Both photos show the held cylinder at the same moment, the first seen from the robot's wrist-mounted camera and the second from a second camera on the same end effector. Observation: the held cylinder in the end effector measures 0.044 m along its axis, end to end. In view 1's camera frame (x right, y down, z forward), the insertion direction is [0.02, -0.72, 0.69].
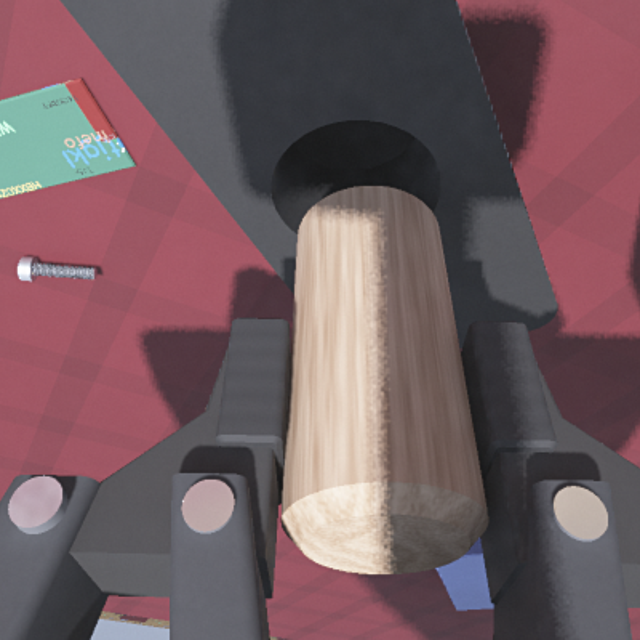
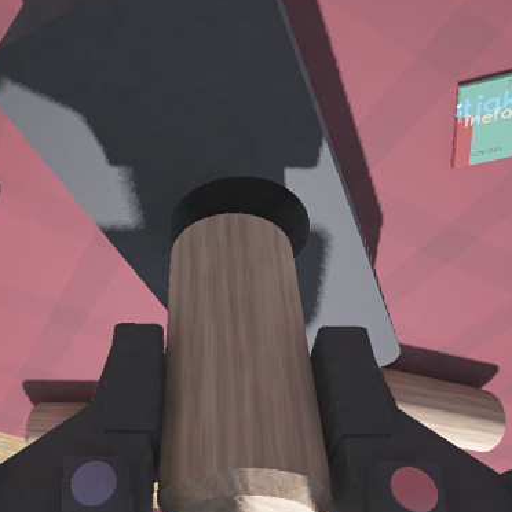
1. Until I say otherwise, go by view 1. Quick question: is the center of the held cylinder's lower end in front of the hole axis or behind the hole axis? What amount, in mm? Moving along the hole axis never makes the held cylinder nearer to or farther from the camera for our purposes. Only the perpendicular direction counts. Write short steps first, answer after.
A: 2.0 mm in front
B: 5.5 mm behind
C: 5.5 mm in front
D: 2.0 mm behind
View 1: tip at (367, 230), hole at (355, 192)
View 2: tip at (230, 250), hole at (238, 233)
Let g be the gap along the axis, d the offset away from view 1's camera, and s the offset to the right in view 1
s ≈ 1.5 mm
In view 1 it looks 5.7 mm out along the axis: 0.65 g + 0.76 d - 0.01 s = 5.7
In view 2 it looks 2.9 mm out along the axis: 0.68 g - 0.73 d - 0.02 s = 2.9
Solving: g = 6.5 mm, d = 2.0 mm
Answer: D
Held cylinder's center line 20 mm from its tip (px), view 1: (373, 342)
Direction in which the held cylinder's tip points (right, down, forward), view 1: [0.02, -0.72, 0.69]
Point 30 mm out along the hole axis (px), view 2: (247, 374)
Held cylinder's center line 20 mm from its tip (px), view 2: (235, 346)
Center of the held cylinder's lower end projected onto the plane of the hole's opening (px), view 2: (229, 225)
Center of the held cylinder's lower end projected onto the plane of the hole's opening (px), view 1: (366, 201)
